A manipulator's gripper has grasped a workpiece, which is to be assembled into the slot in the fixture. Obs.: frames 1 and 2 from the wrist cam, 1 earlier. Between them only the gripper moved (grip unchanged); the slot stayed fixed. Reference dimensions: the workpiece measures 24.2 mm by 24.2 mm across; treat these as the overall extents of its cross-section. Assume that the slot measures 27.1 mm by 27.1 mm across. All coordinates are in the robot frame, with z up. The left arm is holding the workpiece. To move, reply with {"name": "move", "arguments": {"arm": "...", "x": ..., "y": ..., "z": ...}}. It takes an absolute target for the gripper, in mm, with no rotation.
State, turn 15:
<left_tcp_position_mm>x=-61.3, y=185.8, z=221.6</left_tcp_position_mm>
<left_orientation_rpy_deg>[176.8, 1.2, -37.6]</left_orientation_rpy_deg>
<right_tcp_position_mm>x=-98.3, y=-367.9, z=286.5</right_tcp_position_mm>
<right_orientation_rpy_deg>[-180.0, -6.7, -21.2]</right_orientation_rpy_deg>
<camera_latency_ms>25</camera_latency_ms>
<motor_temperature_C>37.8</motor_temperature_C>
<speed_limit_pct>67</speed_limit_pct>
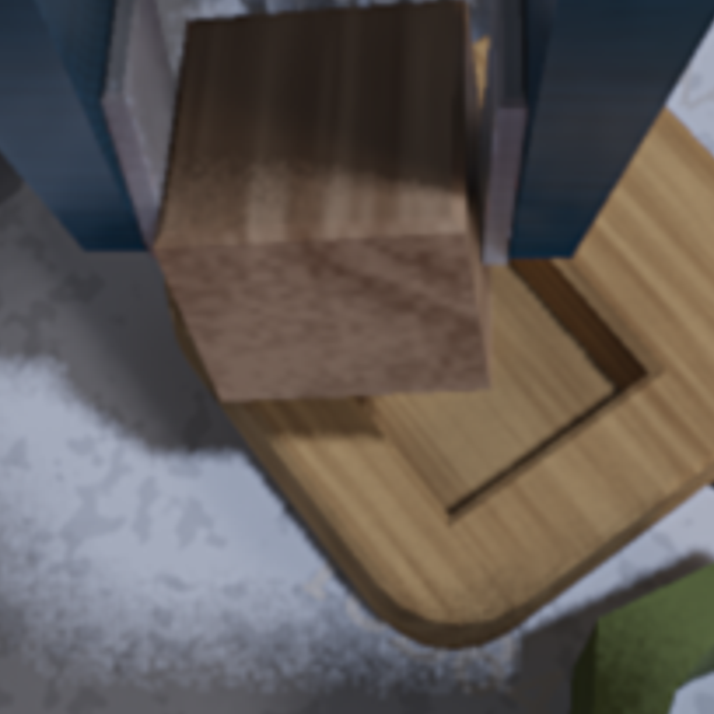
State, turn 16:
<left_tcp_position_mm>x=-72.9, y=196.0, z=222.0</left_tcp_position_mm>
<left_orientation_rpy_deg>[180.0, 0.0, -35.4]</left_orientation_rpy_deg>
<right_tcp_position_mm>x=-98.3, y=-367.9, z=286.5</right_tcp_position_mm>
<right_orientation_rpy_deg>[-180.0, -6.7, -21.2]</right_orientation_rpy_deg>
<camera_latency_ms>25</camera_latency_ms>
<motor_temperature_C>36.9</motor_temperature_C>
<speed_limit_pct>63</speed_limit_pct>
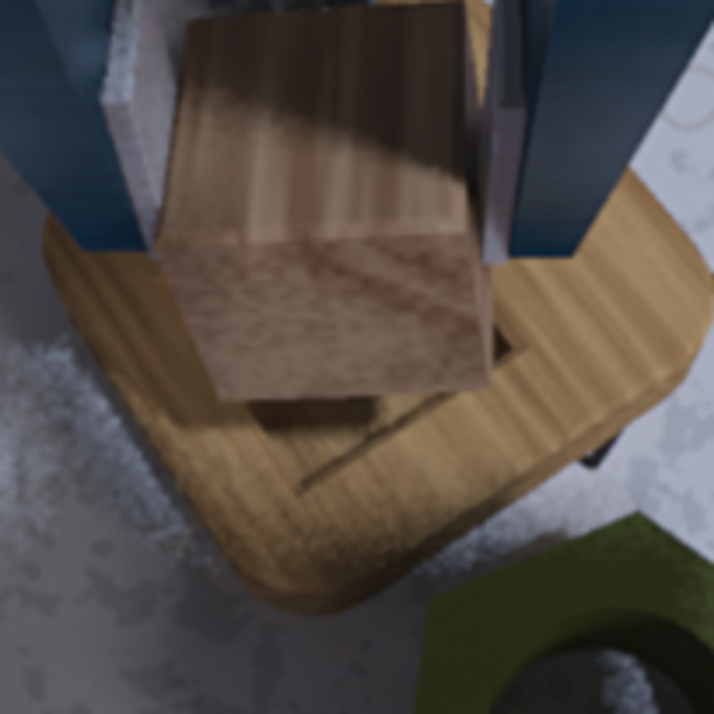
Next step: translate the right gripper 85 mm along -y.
{"name": "move", "arguments": {"arm": "right", "x": -98.3, "y": -452.9, "z": 286.5}}
